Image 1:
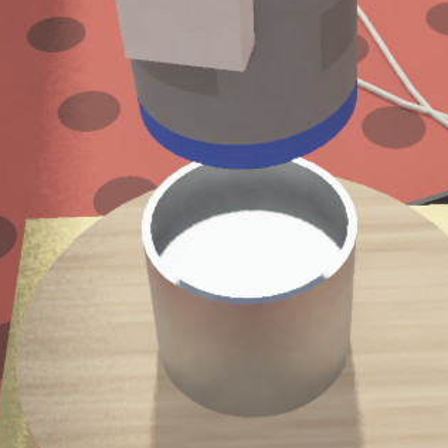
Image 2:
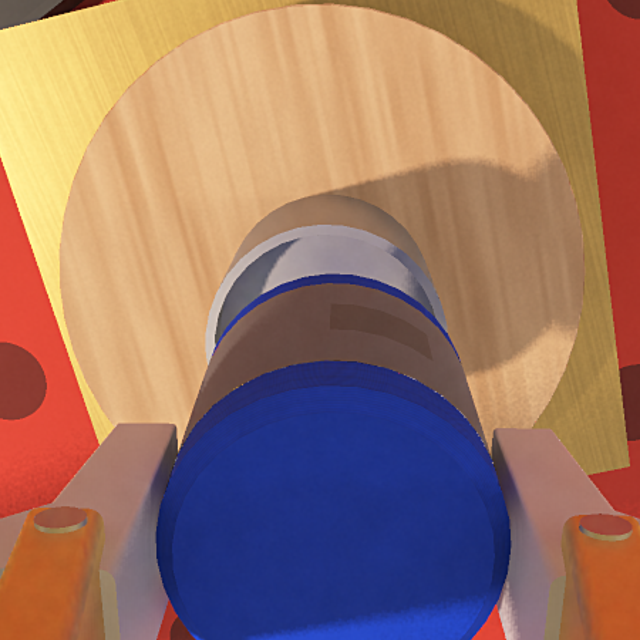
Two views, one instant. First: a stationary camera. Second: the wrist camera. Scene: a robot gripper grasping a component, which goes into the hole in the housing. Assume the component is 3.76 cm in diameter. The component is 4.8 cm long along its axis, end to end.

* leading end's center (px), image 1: (249, 103)
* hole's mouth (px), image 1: (249, 222)
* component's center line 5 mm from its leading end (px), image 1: (246, 80)
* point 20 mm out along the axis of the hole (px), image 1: (246, 145)
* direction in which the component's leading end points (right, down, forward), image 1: [0.06, 0.65, 0.75]
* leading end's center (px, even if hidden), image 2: (335, 399)
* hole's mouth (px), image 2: (327, 349)
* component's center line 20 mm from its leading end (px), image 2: (334, 455)
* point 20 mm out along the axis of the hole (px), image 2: (325, 384)
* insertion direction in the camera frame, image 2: [0.00, -0.42, 0.91]
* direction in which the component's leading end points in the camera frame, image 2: [0.00, -0.46, 0.89]
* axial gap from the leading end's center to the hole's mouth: 3.11 cm
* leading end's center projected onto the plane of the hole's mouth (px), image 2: (336, 342)
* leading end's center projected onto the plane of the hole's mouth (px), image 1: (254, 228)
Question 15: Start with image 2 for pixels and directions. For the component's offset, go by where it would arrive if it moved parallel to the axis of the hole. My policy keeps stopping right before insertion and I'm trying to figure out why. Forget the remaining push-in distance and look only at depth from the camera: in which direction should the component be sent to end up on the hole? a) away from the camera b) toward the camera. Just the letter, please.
a
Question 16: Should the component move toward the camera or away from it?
away
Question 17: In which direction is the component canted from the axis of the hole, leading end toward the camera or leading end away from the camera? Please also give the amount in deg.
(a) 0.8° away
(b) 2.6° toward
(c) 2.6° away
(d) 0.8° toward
b
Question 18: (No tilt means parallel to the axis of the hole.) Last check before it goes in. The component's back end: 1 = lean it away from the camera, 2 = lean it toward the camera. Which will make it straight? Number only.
2
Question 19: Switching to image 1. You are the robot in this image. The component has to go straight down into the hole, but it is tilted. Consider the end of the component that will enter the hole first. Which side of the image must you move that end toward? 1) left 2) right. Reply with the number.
1
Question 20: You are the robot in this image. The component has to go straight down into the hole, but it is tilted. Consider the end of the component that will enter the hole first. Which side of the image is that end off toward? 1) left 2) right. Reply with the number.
2
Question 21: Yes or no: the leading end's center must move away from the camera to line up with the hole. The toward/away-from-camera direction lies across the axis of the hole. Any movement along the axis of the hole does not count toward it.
yes
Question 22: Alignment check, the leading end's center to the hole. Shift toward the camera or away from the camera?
away
